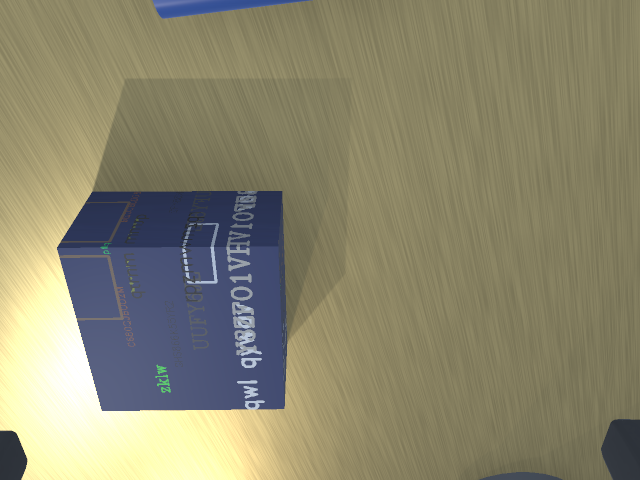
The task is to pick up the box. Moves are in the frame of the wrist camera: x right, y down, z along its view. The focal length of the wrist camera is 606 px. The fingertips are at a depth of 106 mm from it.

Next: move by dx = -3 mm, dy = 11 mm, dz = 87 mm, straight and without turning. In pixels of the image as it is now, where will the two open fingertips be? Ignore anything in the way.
[146, 388] and [466, 382]

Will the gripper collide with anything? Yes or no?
No

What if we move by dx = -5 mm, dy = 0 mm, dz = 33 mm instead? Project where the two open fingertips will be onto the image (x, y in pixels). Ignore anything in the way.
[70, 397] and [515, 389]

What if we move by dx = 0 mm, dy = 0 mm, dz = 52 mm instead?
[121, 378] and [511, 371]

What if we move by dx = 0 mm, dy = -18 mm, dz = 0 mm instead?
[22, 346] and [605, 336]
